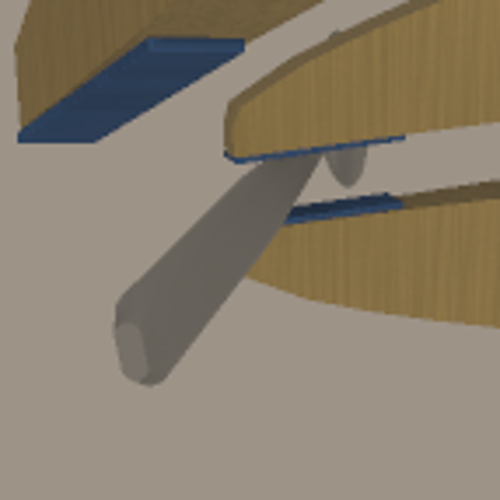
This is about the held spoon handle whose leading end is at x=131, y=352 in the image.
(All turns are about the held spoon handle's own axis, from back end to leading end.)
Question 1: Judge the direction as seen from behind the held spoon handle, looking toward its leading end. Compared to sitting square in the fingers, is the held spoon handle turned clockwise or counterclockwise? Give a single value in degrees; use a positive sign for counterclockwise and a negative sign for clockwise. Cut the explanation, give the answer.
-8
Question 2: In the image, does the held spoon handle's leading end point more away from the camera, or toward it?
Toward
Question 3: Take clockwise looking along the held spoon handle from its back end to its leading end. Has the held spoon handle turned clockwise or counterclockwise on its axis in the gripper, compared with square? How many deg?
Clockwise, 8 degrees
